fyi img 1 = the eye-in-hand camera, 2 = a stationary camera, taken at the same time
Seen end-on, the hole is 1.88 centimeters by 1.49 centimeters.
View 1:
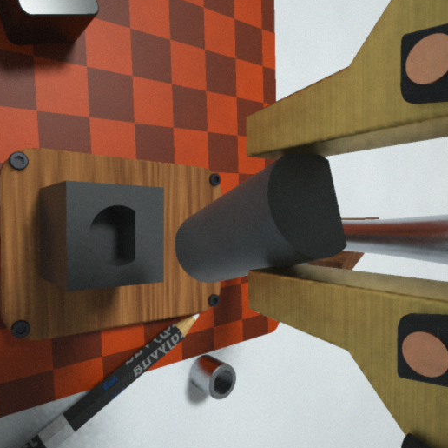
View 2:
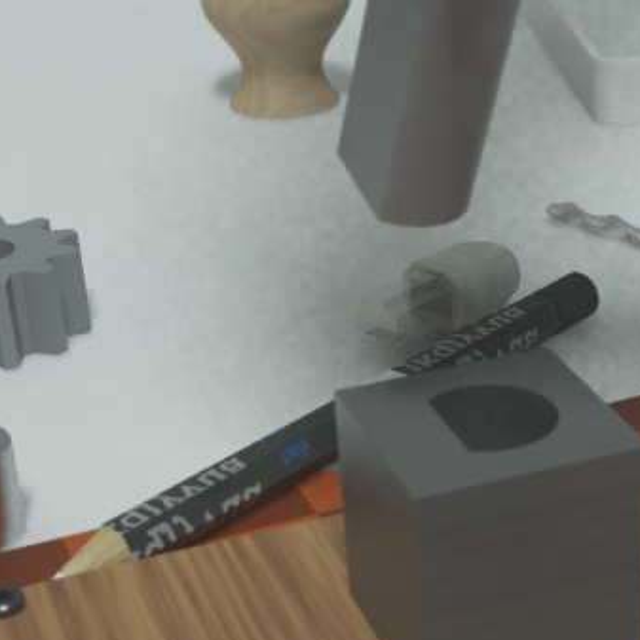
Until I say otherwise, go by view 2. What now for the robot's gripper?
Swing the held part's back end 14° to the left and 10° further from the camera, pivoting on its tip. Turn it 2° clockwise, as seen from its back end. Shift the held part 10 mm to the right and 2 mm further from the camera. Then push it straight in.
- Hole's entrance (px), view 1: (119, 235)
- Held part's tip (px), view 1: (208, 247)
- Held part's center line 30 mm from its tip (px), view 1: (280, 217)
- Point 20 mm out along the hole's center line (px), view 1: (149, 238)
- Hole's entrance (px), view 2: (486, 417)
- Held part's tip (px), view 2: (396, 185)
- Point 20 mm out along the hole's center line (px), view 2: (482, 274)
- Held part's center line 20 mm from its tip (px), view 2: (430, 33)
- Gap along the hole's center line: 33 mm
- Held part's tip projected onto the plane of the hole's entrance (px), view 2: (409, 425)
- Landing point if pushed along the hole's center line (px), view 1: (148, 241)
